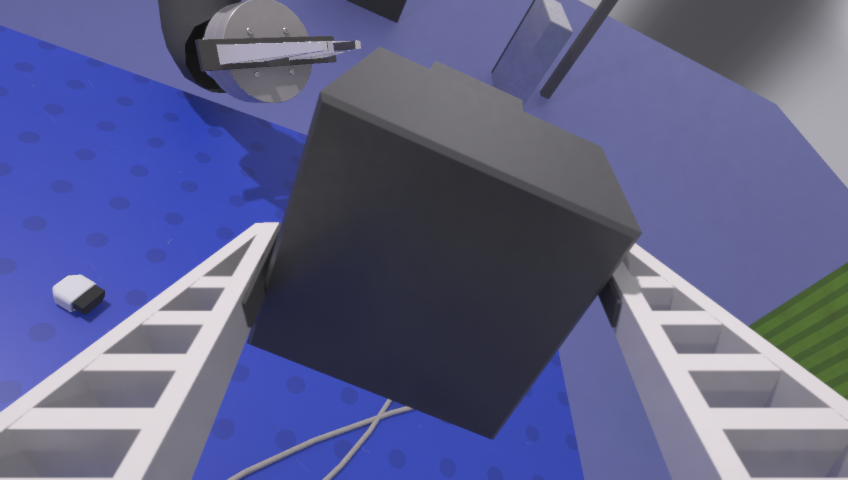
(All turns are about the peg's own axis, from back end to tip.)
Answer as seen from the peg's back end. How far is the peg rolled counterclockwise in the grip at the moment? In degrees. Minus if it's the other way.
-22
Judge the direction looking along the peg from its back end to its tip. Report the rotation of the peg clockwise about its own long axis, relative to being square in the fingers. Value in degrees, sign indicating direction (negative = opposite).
22
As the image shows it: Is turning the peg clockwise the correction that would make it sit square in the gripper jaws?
No
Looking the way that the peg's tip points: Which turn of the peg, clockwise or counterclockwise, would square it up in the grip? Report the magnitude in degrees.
22° counterclockwise
